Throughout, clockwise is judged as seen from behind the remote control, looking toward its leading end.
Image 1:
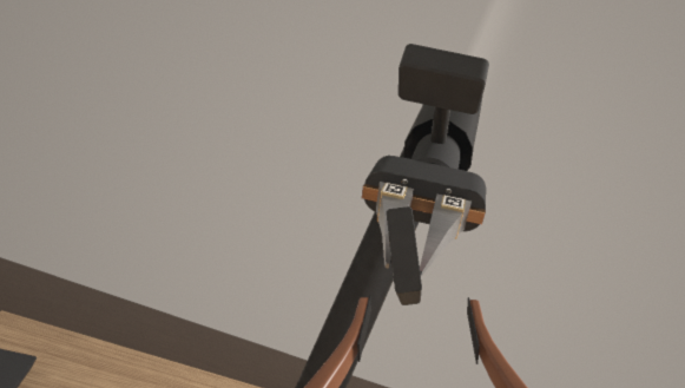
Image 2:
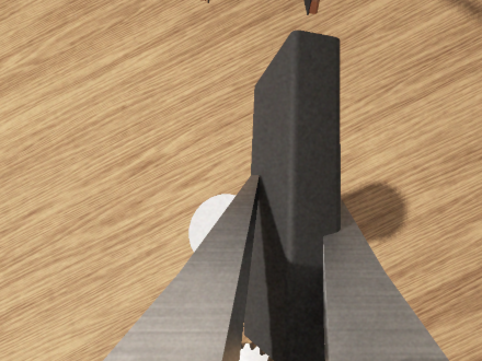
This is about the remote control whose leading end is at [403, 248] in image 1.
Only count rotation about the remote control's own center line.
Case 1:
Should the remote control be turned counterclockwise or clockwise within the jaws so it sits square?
counterclockwise
